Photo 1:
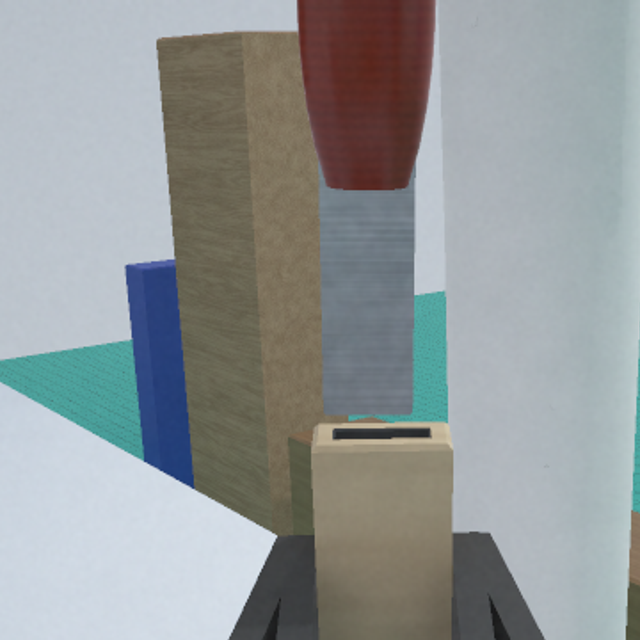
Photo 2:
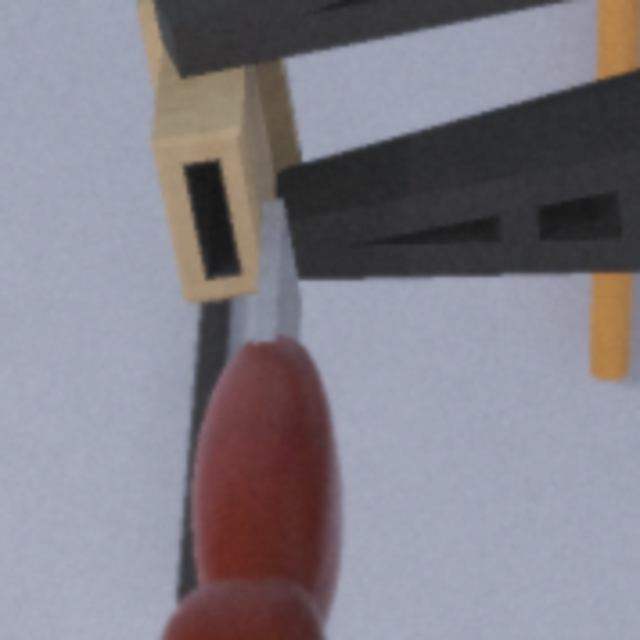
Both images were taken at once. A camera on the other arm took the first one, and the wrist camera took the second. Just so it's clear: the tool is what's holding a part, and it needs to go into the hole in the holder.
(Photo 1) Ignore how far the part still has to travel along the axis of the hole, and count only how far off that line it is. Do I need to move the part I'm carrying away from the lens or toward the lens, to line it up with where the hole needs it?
I need to move it away from the lens.
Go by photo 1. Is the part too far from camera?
No
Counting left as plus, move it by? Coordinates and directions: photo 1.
-1 mm
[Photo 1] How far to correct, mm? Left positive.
-1 mm
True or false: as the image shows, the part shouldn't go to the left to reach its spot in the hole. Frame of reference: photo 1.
True
